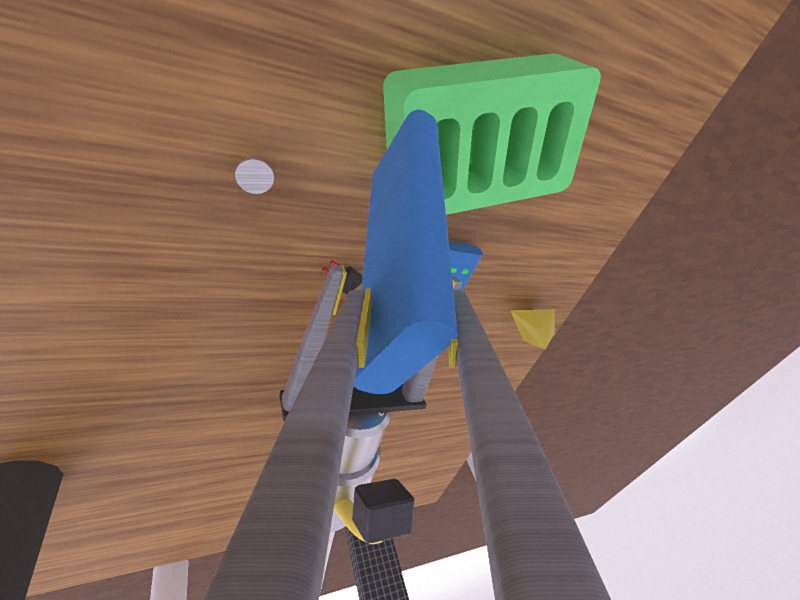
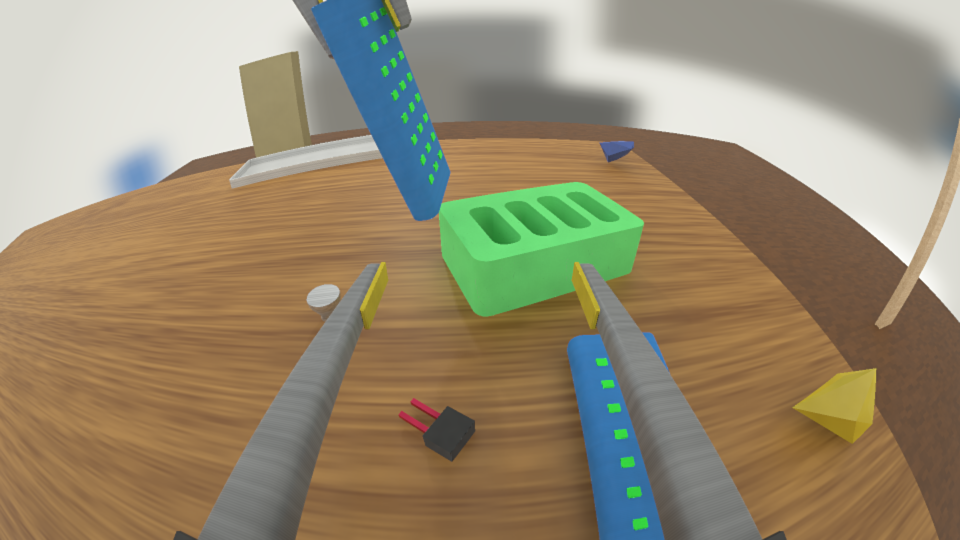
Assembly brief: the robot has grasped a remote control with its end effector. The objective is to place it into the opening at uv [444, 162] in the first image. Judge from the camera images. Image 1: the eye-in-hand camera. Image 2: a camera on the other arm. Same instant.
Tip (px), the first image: (402, 153)
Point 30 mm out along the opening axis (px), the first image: (467, 186)
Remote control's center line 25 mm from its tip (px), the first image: (402, 183)
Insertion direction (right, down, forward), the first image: [-0.32, -0.64, 0.70]
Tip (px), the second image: (432, 193)
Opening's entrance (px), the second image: (493, 223)
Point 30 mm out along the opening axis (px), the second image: (494, 174)
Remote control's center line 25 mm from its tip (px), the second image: (417, 157)
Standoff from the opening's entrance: 17.8 mm
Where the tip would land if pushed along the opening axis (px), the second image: (435, 220)
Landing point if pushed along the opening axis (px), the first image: (392, 139)

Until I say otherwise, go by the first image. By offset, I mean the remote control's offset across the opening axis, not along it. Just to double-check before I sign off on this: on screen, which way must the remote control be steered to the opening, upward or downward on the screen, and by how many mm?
Downward, 16.2 mm

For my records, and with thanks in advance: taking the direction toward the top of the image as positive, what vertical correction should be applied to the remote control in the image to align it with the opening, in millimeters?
-16.2 mm

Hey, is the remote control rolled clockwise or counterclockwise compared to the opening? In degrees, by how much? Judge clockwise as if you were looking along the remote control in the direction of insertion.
30° clockwise

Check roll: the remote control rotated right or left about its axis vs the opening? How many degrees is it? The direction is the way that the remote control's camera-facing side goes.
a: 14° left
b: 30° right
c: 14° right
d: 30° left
b

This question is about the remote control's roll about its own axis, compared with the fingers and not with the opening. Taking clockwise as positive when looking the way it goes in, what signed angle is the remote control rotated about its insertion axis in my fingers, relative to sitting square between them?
30°

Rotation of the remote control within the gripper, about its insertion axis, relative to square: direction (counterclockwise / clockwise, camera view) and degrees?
clockwise, 30°

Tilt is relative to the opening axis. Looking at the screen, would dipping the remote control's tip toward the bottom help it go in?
Yes

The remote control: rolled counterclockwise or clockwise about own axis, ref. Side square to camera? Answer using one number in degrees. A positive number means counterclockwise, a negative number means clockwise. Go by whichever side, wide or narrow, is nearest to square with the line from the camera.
-29

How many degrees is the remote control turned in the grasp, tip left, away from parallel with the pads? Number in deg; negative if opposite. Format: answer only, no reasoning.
0

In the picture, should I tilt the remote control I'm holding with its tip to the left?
Yes

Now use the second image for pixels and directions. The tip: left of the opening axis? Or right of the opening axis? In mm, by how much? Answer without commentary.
33.8 mm left
